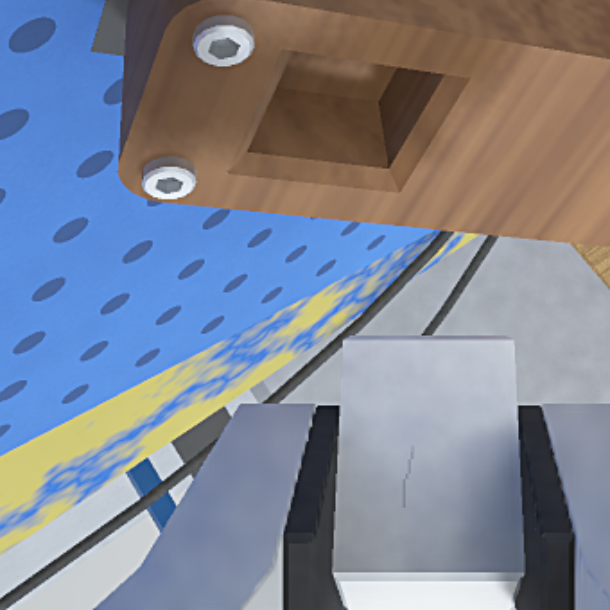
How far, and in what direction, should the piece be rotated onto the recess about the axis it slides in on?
23 degrees clockwise

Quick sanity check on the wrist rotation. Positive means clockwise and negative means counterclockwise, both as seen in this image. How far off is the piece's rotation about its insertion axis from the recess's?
-23°

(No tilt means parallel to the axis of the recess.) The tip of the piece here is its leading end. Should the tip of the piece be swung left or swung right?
It should be swung left.

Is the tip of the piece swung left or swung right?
It's swung right.

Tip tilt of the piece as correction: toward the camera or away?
As correction, the tip should be tilted 8° away from the camera.

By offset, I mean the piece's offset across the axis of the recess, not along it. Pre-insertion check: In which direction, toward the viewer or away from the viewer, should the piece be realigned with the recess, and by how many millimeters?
Toward the viewer, 10.6 mm

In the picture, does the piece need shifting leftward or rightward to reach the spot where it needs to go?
It needs shifting leftward.

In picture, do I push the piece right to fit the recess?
No
